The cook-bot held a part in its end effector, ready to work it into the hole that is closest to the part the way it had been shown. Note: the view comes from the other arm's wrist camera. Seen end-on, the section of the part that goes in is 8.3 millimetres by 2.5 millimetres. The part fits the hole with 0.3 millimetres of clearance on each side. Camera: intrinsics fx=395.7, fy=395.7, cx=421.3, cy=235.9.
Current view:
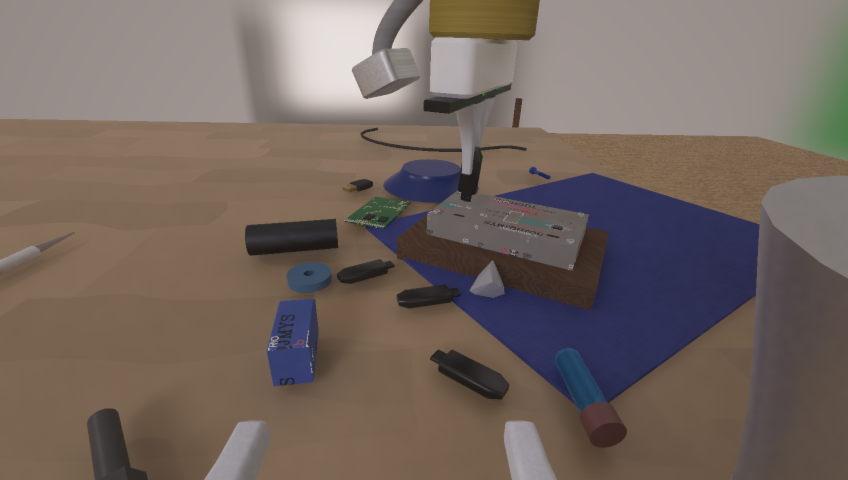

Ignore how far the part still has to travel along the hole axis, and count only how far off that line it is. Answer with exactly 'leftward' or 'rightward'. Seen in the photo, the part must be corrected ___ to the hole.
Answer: leftward

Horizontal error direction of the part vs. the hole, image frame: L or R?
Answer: R

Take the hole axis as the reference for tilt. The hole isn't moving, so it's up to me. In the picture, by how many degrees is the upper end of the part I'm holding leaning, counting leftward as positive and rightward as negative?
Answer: -4°
